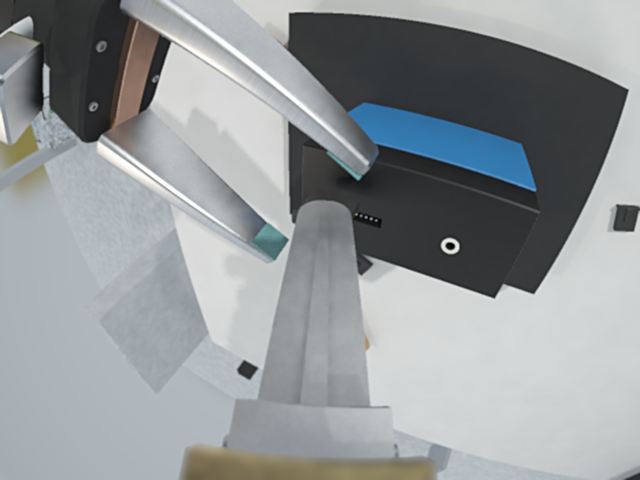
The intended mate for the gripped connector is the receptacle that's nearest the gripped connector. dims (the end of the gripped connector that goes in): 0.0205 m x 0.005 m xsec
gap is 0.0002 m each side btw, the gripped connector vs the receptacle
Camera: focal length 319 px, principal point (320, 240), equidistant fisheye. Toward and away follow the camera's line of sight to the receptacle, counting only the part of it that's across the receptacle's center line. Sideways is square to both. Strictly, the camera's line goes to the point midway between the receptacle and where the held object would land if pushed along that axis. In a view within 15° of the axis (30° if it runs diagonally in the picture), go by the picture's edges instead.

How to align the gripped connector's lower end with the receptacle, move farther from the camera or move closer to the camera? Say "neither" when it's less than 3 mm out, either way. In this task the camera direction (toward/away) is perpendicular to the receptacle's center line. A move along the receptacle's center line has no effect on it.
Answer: farther
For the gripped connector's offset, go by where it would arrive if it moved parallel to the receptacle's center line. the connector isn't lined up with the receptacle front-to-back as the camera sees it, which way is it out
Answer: forward, toward the camera
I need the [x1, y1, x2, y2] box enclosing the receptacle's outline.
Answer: [339, 206, 382, 228]
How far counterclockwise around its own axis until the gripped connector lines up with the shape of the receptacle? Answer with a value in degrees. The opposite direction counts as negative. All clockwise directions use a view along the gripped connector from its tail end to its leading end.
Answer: 0
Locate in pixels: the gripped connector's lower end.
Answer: (337, 198)
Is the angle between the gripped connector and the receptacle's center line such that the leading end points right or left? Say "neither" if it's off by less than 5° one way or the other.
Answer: neither
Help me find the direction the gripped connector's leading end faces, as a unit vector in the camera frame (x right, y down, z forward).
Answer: [0.42, -0.57, 0.71]
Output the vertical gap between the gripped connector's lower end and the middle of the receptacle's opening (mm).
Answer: 7.1
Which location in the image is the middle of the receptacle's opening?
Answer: (360, 217)
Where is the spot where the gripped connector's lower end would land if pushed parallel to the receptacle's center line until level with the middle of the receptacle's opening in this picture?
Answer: (344, 191)
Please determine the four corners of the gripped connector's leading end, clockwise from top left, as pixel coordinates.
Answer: (316, 187), (360, 199), (359, 209), (316, 197)
